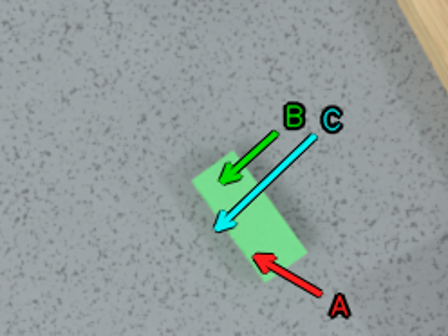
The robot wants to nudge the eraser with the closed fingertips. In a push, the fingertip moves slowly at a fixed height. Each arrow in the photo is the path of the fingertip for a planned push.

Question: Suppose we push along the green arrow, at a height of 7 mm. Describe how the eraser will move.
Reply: It slides, and turns counterclockwise by about 35° (seen from above).
